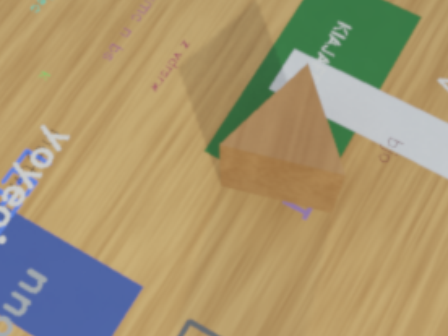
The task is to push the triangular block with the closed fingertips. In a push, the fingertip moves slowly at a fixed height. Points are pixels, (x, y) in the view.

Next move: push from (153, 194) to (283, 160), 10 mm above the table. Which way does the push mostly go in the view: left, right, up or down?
right

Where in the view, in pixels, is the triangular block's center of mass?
(287, 149)

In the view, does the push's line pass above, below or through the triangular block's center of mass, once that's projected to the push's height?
Through it

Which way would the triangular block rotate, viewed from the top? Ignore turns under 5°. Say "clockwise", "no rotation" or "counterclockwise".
no rotation
